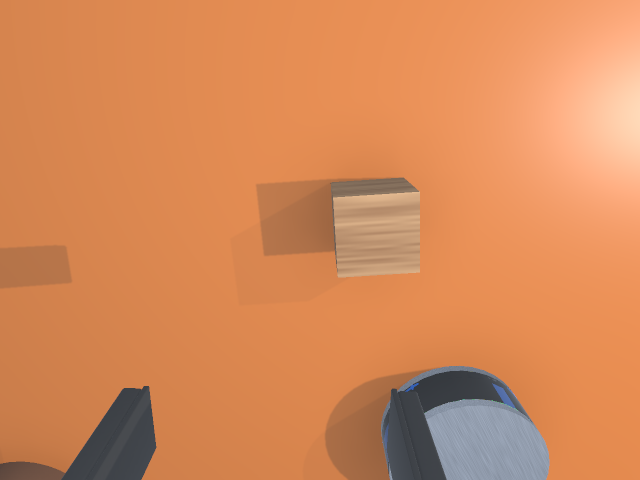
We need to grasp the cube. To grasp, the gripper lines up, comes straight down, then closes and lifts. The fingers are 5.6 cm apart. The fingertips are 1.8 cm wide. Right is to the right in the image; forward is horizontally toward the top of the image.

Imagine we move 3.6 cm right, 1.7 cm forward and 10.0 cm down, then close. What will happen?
It's held firmly, and lifts cleanly.
